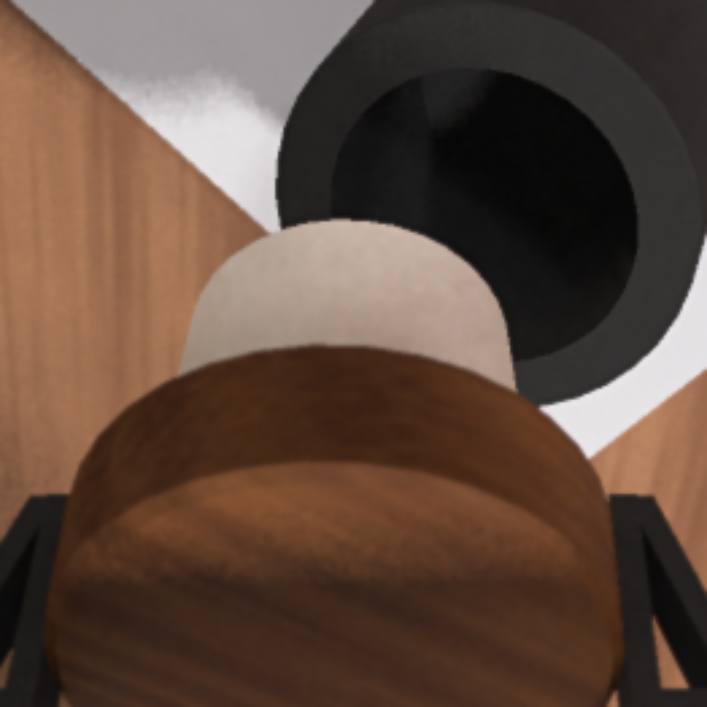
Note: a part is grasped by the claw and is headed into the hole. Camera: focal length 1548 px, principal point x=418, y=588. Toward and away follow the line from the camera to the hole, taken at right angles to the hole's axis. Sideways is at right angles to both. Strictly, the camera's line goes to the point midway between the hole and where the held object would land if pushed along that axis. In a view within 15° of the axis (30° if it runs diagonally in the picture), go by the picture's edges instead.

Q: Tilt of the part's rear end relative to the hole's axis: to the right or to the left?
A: Right
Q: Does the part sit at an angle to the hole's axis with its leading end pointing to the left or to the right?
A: Left
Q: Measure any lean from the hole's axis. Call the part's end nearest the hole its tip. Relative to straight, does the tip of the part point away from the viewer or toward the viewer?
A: toward
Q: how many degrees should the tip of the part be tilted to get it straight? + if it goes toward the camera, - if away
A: -3°
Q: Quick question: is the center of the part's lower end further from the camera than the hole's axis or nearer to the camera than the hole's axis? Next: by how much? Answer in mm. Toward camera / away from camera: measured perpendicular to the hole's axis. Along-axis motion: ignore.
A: 4.3 mm further
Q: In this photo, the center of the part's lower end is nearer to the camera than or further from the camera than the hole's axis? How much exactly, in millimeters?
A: 4.3 mm further
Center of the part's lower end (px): x=349, y=351
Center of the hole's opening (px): x=480, y=224
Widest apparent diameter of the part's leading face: 317 px
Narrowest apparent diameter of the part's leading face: 240 px
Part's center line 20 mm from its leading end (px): x=342, y=506
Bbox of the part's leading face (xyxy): [191, 220, 507, 462]
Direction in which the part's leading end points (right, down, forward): [0.00, -0.76, 0.64]
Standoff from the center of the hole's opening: 25.2 mm
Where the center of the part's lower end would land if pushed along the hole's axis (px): x=420, y=231
